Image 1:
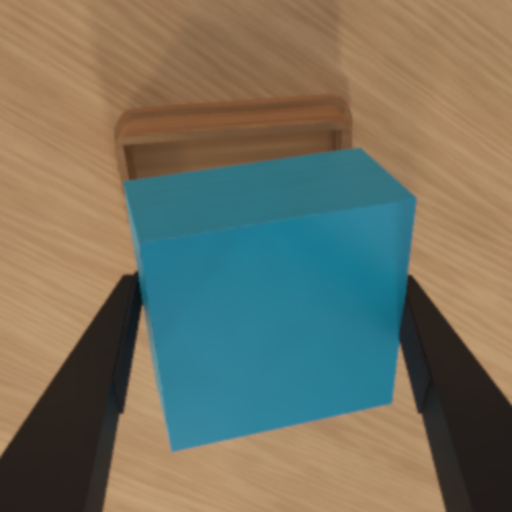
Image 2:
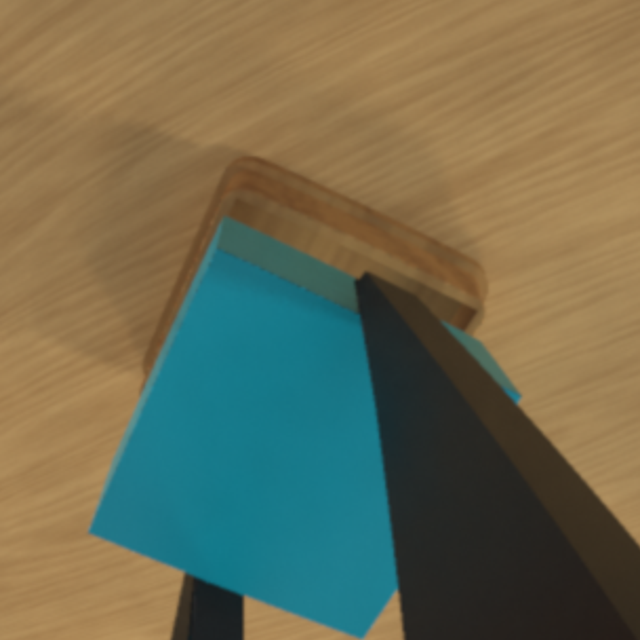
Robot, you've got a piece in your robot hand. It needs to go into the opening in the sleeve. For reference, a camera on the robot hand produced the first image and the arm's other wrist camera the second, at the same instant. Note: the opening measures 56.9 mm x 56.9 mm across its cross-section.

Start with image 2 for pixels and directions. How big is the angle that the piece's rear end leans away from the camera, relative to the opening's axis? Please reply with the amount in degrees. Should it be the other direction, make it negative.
-13

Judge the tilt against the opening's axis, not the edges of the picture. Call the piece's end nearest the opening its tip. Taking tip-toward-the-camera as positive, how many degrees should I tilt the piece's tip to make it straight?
13 degrees
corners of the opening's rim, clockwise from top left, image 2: [236, 197], [478, 310], [357, 486], [147, 399]

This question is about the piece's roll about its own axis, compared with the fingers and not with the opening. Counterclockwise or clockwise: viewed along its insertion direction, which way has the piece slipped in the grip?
It has slipped counterclockwise in the grip.

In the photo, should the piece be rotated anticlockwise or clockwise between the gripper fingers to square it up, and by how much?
It should be rotated 3° clockwise between the fingers.

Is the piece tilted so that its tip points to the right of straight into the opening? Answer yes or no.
no

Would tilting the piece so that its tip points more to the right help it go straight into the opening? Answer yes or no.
yes
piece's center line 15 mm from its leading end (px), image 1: [266, 300]
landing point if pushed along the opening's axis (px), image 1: [249, 227]
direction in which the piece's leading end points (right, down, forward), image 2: [-0.01, -0.44, 0.90]
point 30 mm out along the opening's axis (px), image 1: [238, 292]
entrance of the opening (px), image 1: [239, 234]
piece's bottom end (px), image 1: [250, 268]
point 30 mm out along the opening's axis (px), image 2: [293, 437]

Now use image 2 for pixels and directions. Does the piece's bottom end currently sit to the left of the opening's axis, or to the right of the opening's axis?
left

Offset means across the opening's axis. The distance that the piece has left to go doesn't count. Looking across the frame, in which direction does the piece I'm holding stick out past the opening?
To the left.
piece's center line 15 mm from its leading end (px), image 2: [295, 432]

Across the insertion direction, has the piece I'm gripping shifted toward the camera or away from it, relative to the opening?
It has shifted toward the camera.

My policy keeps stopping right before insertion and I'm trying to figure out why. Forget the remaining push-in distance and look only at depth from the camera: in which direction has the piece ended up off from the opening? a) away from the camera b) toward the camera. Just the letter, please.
b
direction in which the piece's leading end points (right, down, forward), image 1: [-0.25, -0.55, 0.80]
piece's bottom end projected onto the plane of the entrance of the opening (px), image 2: [300, 342]
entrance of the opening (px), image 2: [304, 356]
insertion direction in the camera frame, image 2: [0.11, -0.62, 0.78]
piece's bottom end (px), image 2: [292, 400]

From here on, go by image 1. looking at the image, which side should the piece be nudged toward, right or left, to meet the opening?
left

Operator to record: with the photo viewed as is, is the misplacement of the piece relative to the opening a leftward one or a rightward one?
Rightward
